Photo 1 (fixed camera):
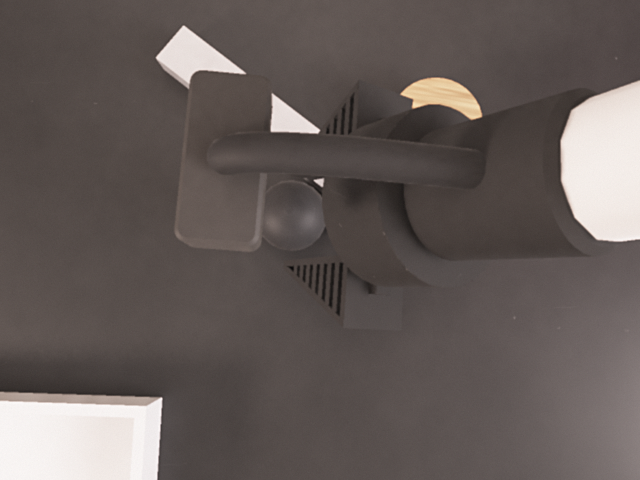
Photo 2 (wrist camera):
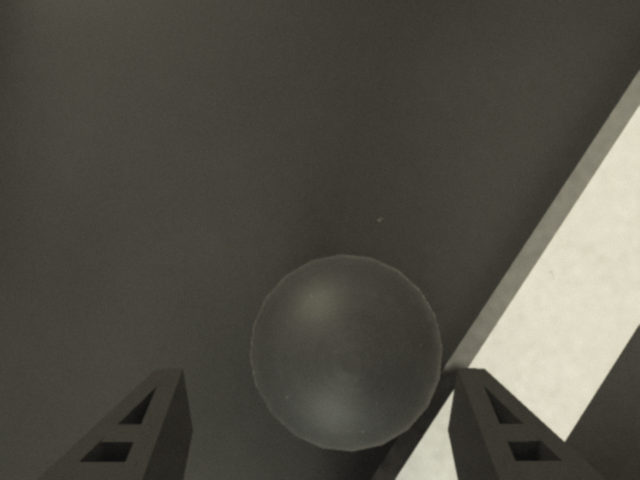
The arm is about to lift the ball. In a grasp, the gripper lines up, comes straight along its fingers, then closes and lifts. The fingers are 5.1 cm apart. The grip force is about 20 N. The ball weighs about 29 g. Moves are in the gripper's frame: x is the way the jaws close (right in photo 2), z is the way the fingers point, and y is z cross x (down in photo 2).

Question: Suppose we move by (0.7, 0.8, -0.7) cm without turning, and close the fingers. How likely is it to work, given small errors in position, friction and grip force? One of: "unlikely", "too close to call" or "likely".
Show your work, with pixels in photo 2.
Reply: Open fingertips: (222, 458) and (492, 457)
Their height above the table: 5.0 cm
Way in: clear.
Between the pads: nothing. They close 1.0 cm short of it.
Answer: unlikely

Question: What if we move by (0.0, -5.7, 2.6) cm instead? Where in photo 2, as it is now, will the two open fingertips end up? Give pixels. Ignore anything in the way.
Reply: (179, 65) and (459, 64)

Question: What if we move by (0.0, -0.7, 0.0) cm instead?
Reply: (183, 372) and (457, 371)
